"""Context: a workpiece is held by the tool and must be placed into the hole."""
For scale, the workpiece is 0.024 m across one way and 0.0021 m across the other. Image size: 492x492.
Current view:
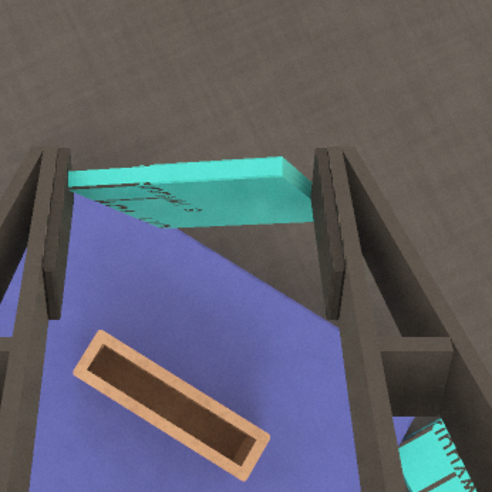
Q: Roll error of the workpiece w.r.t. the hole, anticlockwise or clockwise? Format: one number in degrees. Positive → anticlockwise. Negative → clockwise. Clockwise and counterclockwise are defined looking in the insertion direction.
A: 31
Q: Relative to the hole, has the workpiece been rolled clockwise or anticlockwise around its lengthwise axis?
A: anticlockwise
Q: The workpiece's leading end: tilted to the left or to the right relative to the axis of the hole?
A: right
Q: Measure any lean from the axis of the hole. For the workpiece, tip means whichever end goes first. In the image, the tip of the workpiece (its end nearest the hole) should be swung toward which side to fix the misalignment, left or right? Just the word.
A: left
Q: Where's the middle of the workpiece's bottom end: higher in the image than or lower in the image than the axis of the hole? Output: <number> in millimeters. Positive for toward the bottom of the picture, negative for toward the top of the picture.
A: -25
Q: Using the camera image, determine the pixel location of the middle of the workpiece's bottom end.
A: (247, 217)
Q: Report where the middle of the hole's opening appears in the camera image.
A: (171, 404)
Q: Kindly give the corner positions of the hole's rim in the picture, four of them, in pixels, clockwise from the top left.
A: (103, 343), (256, 439), (241, 466), (86, 369)
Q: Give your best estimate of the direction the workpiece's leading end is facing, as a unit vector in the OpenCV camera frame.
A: [0.31, 0.20, 0.93]
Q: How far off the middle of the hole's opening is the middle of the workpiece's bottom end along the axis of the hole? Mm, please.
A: Can't tell exactly when looking along the axis: roughly 6 to 24 mm. A side view would help.
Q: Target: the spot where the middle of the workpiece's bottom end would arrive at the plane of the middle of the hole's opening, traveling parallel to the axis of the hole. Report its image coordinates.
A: (231, 237)
